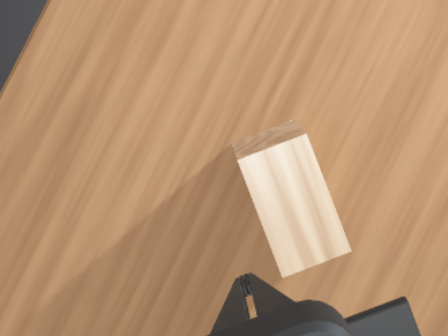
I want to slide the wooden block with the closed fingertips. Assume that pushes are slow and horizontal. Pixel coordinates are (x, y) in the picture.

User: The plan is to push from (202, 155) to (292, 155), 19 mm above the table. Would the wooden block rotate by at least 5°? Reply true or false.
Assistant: true

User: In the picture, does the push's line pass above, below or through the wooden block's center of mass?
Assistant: Above it

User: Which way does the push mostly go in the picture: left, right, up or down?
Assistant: right
